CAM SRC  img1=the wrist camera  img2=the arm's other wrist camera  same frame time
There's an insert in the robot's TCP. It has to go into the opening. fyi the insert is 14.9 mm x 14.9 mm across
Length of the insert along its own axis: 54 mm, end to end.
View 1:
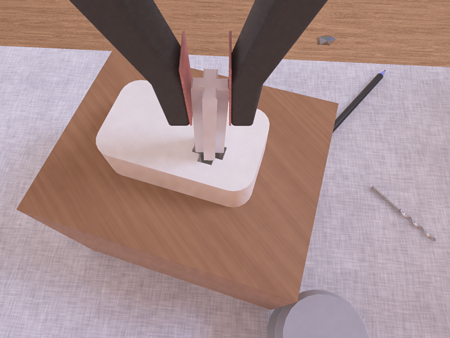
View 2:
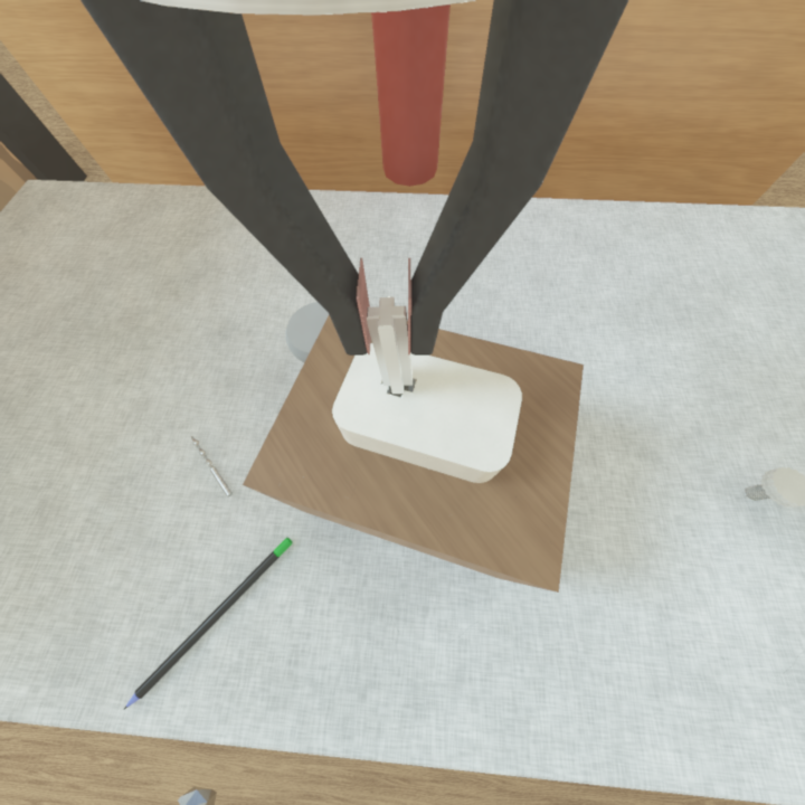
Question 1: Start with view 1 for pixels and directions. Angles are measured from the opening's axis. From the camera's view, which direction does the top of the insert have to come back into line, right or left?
Left
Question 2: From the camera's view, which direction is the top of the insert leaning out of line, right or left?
Right
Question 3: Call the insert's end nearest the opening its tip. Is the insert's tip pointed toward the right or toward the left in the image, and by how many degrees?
Toward the left, 3.3°
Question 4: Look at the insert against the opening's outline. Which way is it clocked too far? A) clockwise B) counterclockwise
B
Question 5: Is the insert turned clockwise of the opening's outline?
No.
